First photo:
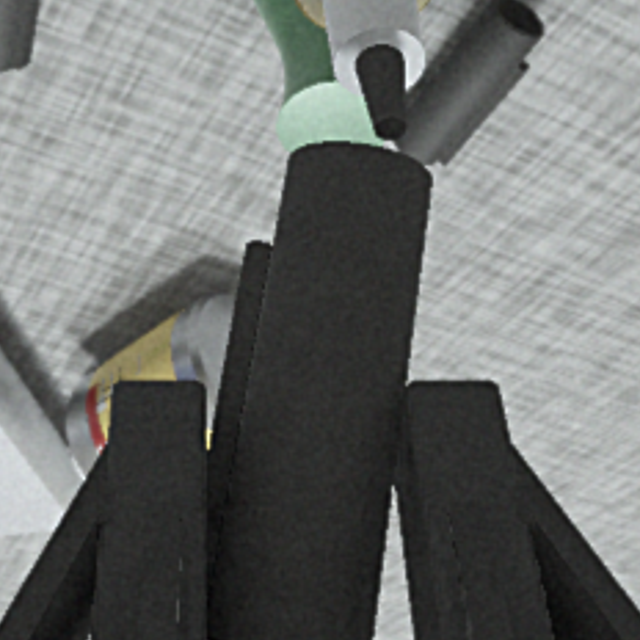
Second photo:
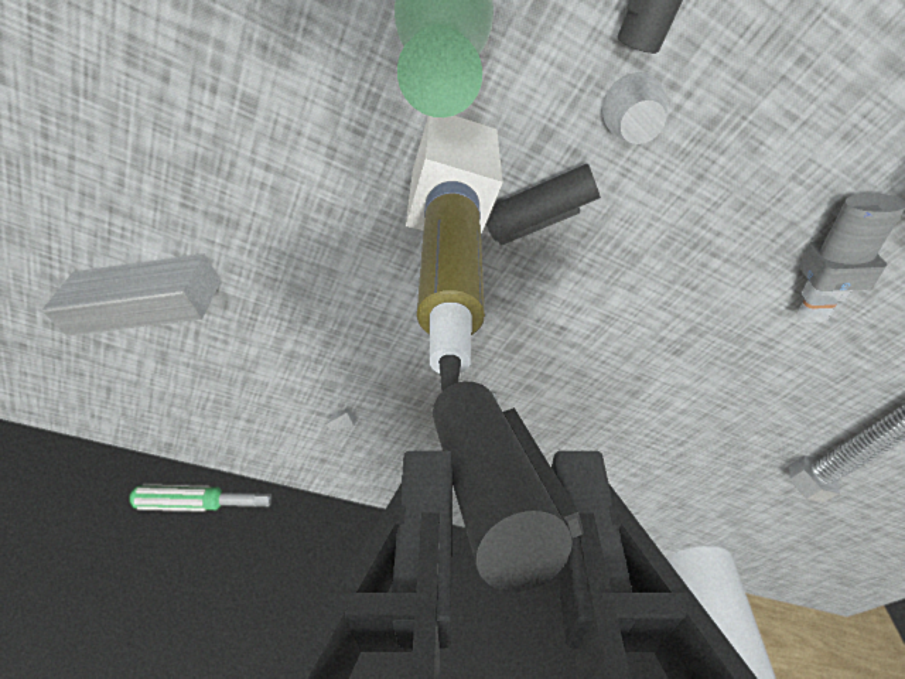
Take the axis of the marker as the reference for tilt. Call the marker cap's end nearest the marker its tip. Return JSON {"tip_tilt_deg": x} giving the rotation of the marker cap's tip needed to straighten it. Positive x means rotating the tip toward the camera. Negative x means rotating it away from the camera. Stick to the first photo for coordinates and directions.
{"tip_tilt_deg": -23}
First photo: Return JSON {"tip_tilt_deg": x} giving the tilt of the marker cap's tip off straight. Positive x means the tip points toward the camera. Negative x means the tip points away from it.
{"tip_tilt_deg": 23}
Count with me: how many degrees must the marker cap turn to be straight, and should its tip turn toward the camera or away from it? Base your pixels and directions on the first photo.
23 degrees, away from the camera.
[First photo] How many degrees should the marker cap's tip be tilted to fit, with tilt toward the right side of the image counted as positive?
-16°
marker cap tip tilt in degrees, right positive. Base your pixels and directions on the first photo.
16
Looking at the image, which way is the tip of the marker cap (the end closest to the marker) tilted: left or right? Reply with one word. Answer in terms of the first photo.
right
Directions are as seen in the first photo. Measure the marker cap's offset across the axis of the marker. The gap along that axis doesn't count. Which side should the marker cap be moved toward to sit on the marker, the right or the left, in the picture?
right
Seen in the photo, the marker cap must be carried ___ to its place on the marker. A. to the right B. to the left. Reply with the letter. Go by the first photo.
A
